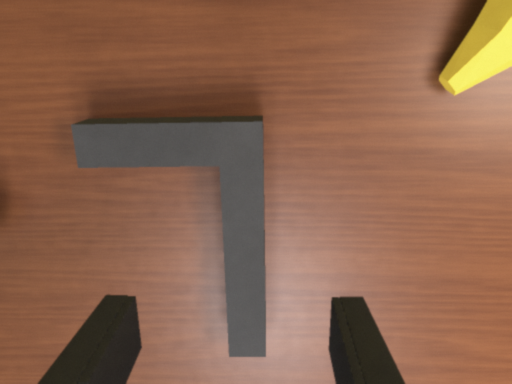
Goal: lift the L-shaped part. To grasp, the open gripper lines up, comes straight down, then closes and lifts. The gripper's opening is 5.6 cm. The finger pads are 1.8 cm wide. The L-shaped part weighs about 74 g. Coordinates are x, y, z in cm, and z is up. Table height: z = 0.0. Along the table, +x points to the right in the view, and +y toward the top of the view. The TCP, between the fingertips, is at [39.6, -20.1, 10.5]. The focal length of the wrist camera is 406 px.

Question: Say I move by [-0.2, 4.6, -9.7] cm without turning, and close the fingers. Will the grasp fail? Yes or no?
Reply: Yes
